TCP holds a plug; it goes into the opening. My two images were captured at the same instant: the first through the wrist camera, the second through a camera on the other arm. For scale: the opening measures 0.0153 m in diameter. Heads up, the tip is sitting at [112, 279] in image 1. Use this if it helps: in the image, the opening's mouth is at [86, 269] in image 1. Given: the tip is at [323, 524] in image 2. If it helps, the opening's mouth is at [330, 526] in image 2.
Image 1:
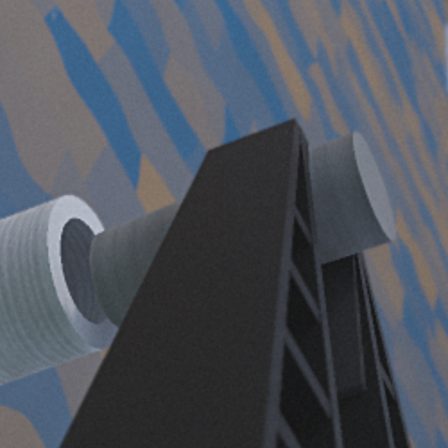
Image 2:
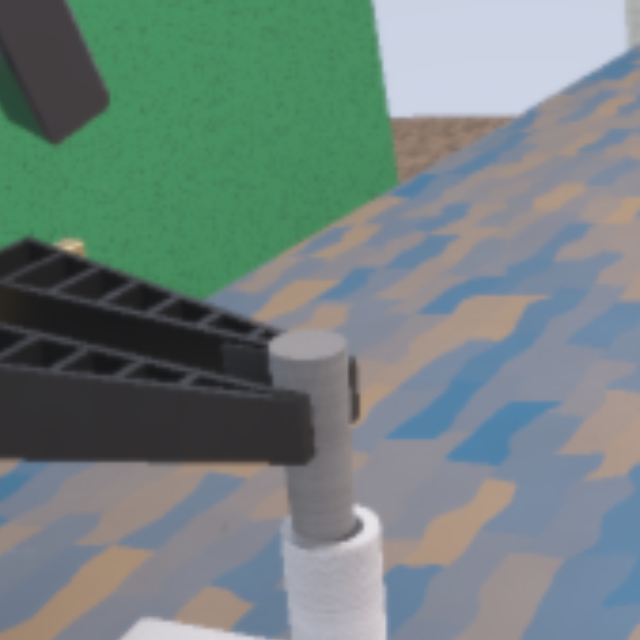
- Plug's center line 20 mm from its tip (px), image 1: [235, 235]
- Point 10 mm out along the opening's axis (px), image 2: [326, 486]
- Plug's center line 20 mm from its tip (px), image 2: [316, 442]
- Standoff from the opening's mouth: 2 mm
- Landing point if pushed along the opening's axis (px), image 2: [324, 534]
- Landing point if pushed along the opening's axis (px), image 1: [98, 284]
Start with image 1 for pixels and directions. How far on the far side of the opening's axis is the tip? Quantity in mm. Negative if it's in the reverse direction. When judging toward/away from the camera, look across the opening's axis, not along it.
2
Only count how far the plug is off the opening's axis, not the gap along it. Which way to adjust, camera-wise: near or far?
Near.
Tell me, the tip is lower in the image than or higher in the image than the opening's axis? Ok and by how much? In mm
3 mm lower
